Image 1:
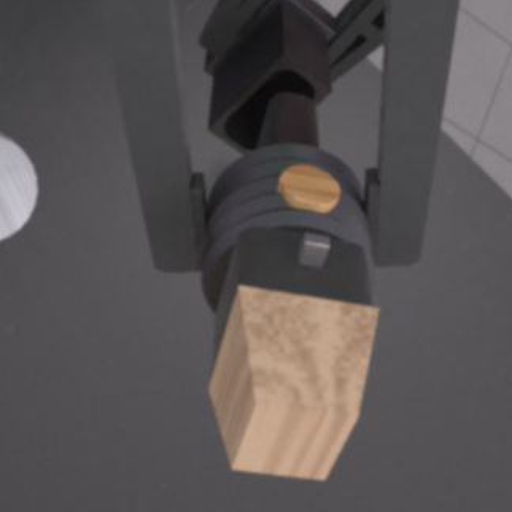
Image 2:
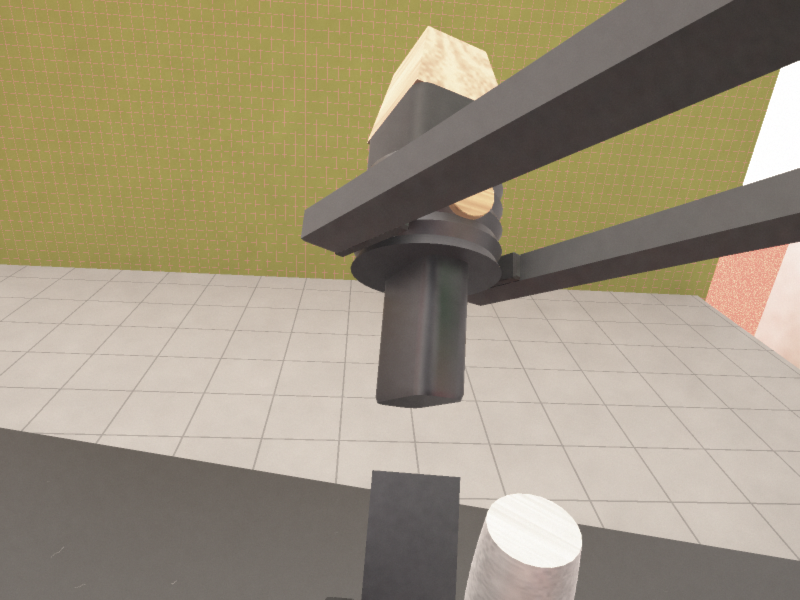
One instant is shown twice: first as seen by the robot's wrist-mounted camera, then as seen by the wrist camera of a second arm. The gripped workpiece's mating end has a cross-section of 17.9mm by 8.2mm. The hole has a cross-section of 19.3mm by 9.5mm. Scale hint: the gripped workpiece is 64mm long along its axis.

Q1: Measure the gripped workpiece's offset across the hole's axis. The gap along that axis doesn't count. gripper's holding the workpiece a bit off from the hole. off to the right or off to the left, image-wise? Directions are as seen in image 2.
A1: to the left
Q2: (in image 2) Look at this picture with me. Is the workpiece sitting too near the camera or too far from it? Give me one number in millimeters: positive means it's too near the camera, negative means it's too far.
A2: +3.2 mm
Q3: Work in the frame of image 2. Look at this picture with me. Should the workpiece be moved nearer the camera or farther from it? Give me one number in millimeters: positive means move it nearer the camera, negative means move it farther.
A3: -3.2 mm
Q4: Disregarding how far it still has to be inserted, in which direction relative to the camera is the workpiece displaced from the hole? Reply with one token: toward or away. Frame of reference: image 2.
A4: toward
